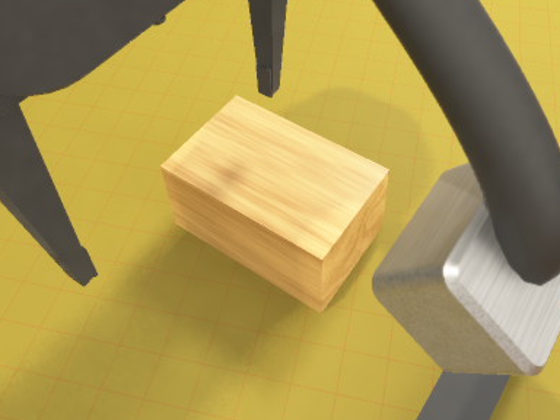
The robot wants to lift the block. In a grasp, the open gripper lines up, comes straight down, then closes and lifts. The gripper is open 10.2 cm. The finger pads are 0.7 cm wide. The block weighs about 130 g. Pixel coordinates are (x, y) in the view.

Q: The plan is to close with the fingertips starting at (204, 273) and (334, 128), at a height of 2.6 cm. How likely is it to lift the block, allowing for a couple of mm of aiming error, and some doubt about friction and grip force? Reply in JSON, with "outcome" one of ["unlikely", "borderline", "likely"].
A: {"outcome": "likely"}
